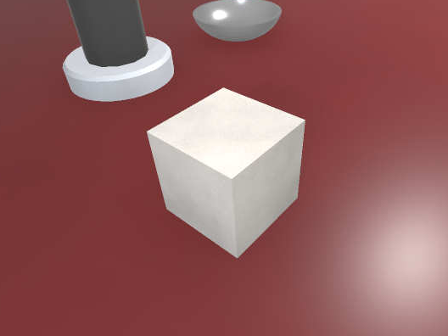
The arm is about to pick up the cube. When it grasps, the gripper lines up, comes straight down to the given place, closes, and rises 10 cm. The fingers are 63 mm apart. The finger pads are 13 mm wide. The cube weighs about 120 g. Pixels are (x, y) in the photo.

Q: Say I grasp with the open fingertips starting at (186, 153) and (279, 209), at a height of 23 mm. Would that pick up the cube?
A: Yes
